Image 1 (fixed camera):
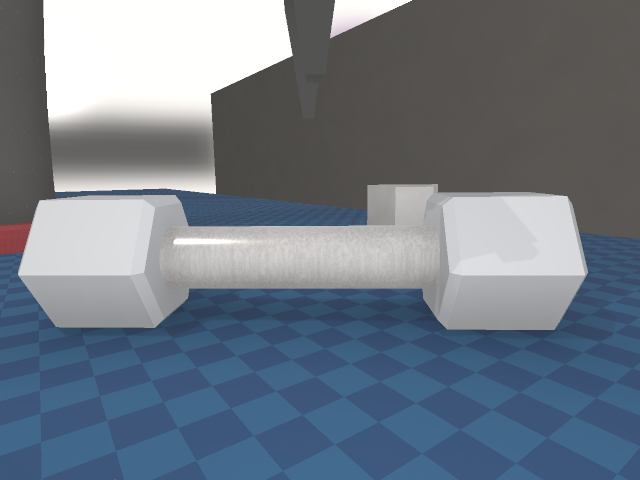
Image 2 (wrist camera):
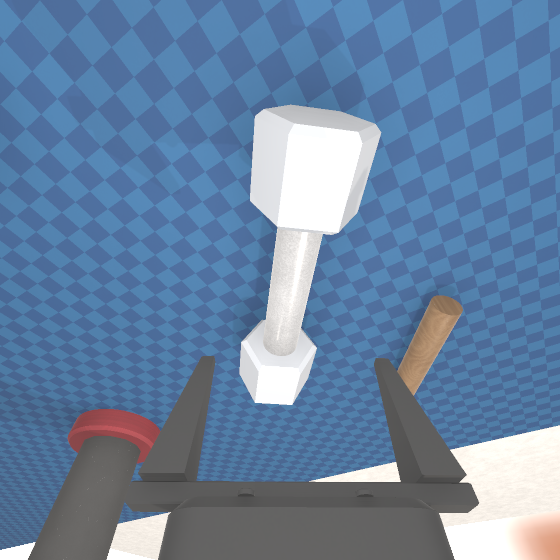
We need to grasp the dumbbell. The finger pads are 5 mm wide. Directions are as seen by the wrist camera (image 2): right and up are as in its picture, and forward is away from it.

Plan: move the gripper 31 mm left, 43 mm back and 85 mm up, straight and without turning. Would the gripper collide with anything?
No.
